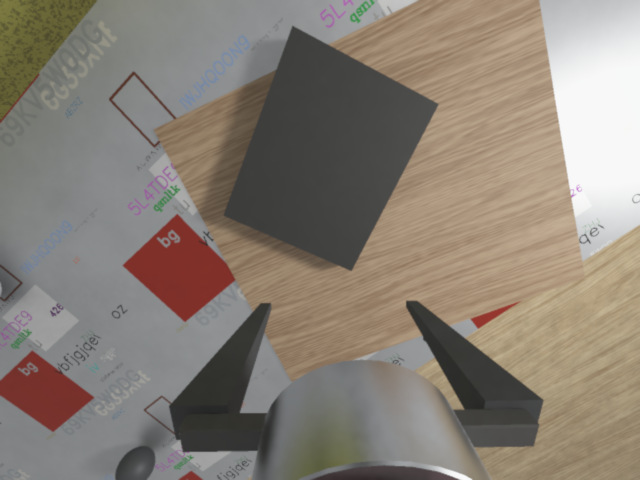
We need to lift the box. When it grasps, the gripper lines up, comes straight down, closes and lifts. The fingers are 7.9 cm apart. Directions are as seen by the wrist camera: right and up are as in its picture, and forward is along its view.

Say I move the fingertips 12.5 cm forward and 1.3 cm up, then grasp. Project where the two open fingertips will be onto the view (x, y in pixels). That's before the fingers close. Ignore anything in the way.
(293, 263) and (367, 262)

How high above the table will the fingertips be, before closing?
0.9 cm

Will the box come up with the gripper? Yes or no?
No

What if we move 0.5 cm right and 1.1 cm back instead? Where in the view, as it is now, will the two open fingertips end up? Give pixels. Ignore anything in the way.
(276, 310) and (421, 308)

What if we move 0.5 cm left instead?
(263, 305) and (398, 303)

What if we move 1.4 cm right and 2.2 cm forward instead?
(297, 297) and (415, 295)

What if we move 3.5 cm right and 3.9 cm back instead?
(334, 328) and (516, 325)
